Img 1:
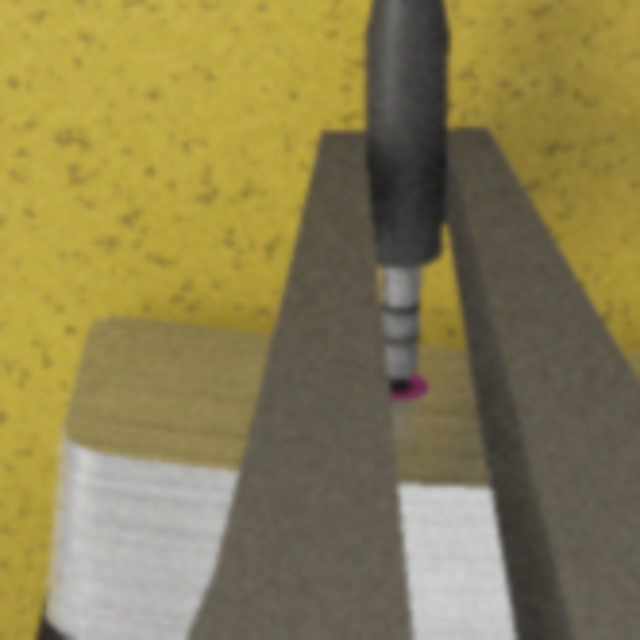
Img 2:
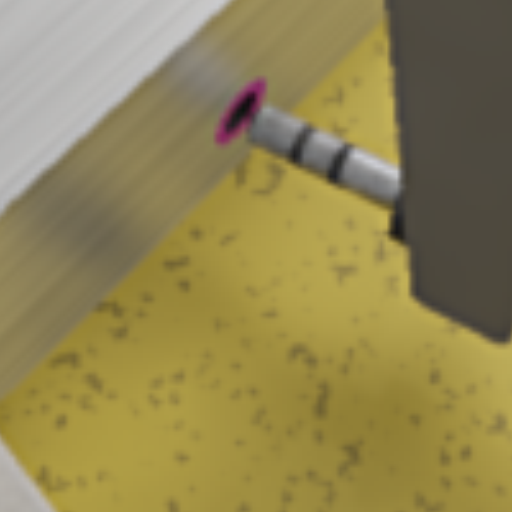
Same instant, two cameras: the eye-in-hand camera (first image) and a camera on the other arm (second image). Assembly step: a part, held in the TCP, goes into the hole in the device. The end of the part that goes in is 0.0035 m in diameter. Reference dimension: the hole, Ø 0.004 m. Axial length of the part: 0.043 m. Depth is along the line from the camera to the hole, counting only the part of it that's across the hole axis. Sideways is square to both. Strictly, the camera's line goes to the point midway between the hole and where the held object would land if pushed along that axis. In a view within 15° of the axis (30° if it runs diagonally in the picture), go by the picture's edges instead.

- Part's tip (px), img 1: [398, 371]
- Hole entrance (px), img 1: [393, 383]
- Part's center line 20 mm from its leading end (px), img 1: [404, 192]
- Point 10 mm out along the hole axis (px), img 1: [409, 293]
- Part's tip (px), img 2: [254, 122]
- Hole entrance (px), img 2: [241, 111]
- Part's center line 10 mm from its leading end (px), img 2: [364, 175]
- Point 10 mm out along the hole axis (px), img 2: [339, 182]
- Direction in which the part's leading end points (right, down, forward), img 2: [-0.83, -0.34, 0.44]
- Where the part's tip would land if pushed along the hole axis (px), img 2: [239, 111]
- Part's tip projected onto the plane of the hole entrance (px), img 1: [396, 385]
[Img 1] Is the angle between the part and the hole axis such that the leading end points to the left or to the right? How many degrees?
6 deg right
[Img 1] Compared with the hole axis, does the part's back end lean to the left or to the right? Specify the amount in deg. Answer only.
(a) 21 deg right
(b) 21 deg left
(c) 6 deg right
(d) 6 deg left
d
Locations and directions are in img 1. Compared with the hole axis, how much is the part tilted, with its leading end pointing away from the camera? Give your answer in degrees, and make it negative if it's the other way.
7
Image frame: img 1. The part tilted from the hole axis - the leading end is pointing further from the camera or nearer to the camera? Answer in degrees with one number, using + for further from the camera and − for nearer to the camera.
7
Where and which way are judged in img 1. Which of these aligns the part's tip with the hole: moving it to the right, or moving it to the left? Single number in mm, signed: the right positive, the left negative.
0
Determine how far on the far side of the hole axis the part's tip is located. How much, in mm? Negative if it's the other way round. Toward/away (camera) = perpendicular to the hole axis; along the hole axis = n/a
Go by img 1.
0
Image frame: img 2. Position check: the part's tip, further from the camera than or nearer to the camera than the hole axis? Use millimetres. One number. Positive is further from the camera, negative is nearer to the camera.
0
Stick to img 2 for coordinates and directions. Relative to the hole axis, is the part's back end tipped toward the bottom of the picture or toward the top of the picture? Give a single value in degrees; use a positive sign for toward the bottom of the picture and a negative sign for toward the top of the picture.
-9
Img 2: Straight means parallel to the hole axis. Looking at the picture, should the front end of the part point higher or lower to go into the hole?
higher
